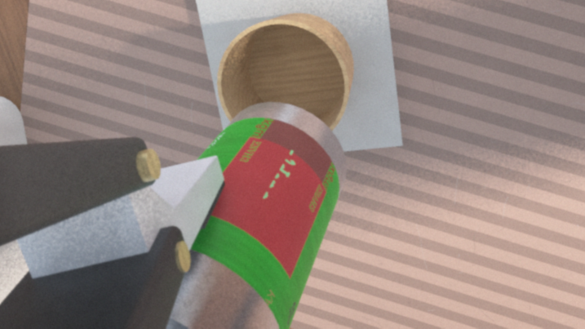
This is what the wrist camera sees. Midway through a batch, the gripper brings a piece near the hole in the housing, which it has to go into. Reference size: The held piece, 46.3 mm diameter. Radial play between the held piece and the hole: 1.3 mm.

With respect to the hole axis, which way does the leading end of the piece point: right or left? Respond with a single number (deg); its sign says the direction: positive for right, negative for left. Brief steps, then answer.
Leading end at (285, 155)
50 mm back along its center line: (223, 259)
If it were straight, that would be at (249, 225)
The difference has a component of 30.6 px left
At about 3.68 px/mm, that's 30.6 / 3.68 = 8.3 mm
Its back end leans asin(8.3 / 50) = 10° that way, so its leading end points right
So: +10
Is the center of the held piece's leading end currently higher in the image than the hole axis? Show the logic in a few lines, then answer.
Leading end at (285, 155), hole at (281, 87)
Gap along the axis ≈ 17.3 mm
Pushed straight in, it lands at (294, 140)
Its miss has a component of 52.3 px toward the bottom of the picture
Scale that way ≈ 2.44 px/mm
Offset = 52.3 / 2.44 = 21.4 mm
So: no
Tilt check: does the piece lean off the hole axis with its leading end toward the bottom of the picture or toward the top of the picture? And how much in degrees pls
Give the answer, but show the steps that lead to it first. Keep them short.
Leading end at (285, 155)
50 mm back along its center line: (223, 259)
If it were straight, that would be at (249, 225)
The difference has a component of 40.4 px toward the bottom of the picture
At about 3.36 px/mm, that's 40.4 / 3.36 = 12.0 mm
Its back end leans asin(12.0 / 50) = 14° that way, so its leading end points toward the top of the picture
So: up, 14°
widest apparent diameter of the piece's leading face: 116 px
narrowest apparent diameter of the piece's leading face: 89 px
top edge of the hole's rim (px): (280, 24)
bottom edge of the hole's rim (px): (283, 146)
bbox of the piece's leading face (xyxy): [232, 104, 342, 201]
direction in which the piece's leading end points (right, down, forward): [0.28, -0.47, 0.83]
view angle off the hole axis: 17°
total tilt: 17°
